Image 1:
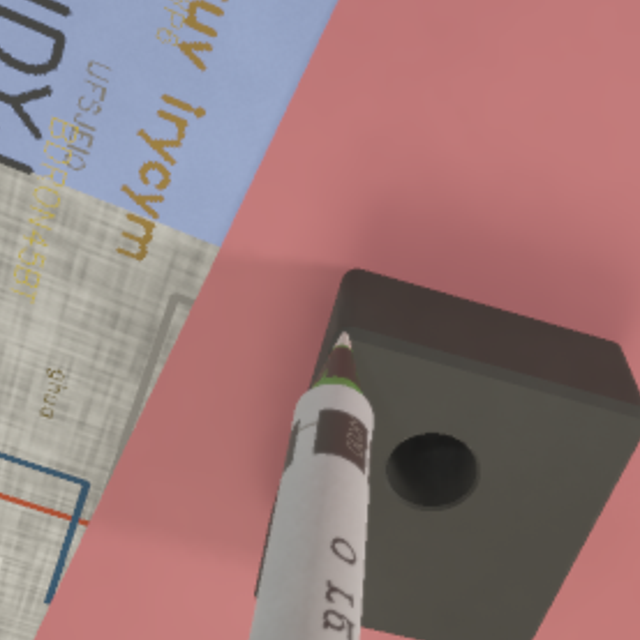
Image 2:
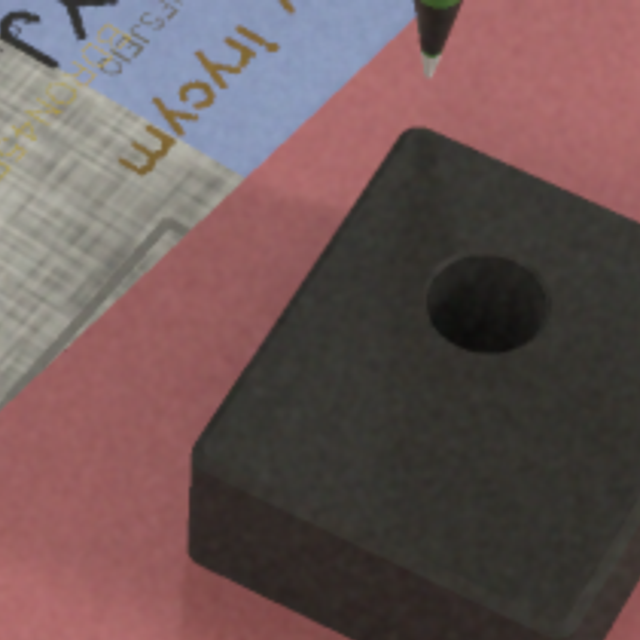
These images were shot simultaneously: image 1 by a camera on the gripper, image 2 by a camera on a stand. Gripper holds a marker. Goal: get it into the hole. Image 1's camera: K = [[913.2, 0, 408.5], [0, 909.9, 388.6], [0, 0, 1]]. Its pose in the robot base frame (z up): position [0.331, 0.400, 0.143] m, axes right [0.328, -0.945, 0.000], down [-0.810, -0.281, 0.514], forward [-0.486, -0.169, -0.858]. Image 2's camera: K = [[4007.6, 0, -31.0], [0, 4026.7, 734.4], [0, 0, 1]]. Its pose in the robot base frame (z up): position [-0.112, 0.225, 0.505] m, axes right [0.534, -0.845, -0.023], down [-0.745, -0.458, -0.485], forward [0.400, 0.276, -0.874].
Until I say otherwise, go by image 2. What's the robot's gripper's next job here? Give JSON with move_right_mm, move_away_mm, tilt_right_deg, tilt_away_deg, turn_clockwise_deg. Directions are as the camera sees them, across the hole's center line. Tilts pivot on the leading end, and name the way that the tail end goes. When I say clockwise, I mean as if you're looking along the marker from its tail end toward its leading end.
{"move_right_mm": 13.8, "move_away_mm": -36.2, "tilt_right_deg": 0, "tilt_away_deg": 0, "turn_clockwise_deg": 0}
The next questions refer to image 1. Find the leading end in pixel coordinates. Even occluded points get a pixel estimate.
(344, 335)
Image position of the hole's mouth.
(431, 472)
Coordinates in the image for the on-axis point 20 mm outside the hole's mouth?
(434, 537)
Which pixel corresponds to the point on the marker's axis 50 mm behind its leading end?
(321, 514)
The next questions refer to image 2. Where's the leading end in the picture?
(428, 75)
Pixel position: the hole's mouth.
(486, 301)
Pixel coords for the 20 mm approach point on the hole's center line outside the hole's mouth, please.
(498, 224)
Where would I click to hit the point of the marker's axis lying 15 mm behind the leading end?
(435, 14)
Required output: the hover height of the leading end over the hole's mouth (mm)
7 mm
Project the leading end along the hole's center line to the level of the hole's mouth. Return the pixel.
(424, 105)
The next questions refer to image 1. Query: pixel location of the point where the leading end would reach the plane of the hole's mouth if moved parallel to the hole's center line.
(347, 316)
